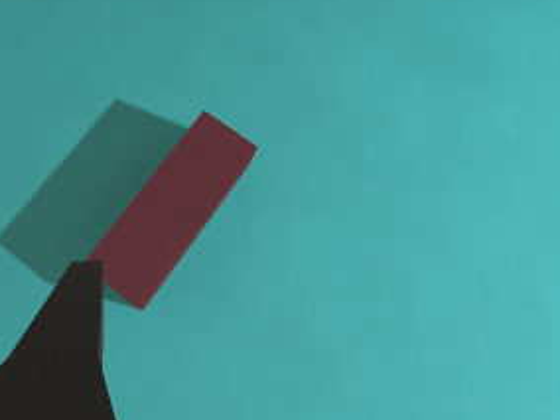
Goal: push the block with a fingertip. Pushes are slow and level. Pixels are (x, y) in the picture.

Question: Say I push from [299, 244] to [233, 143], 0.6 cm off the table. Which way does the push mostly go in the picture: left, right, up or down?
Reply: up

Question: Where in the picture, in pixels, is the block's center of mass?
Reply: [173, 210]

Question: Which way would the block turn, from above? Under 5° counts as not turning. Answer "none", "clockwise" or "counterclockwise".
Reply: counterclockwise
